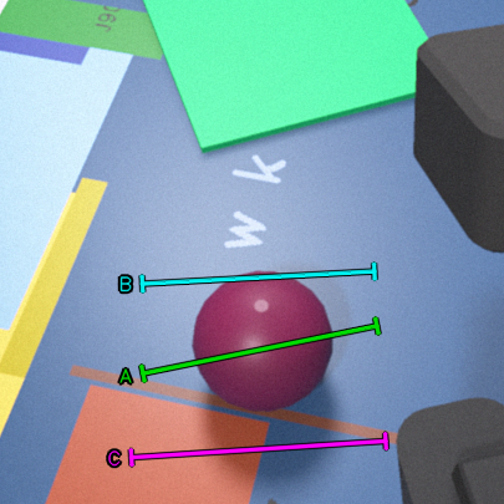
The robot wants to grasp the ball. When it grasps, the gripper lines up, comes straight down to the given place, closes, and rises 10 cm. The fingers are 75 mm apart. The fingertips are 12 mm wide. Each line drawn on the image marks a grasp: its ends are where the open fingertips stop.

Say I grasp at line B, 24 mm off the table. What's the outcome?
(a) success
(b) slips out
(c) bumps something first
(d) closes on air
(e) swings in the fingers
b
